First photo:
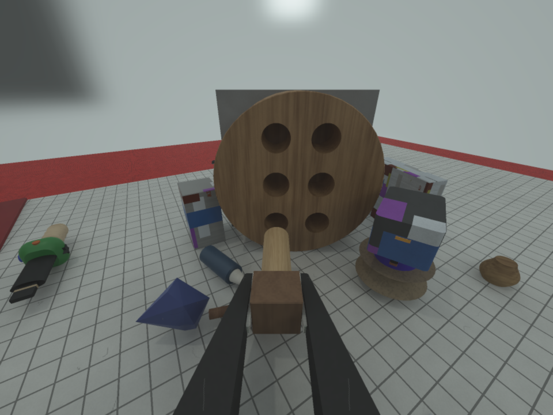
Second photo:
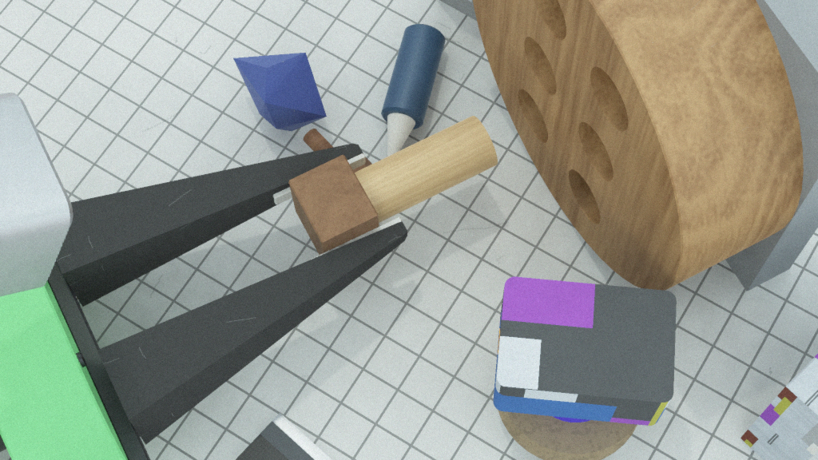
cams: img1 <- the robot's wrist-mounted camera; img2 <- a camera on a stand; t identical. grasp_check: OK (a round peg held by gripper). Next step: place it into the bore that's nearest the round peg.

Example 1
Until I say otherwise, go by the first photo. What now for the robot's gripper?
It's lined up and straight, so push it straight in.
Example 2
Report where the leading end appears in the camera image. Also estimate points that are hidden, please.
x=276, y=237
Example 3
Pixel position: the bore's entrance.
x=276, y=223
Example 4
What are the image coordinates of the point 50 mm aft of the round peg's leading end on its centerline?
x=276, y=288
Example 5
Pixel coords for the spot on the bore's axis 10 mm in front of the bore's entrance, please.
x=276, y=229
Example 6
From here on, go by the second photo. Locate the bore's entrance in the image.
x=533, y=116
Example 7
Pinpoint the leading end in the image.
x=484, y=140
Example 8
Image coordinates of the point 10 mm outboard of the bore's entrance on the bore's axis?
x=508, y=127
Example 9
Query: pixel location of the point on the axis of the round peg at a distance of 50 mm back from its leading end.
x=357, y=202
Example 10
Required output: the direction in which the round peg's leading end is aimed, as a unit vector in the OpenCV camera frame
[0.88, -0.44, 0.16]
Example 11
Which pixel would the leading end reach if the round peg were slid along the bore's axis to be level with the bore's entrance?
x=533, y=116
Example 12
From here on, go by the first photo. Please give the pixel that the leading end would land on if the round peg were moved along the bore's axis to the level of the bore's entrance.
x=276, y=223
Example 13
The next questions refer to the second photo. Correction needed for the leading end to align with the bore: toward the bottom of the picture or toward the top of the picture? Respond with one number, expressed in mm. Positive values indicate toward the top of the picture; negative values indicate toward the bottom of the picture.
+0.3
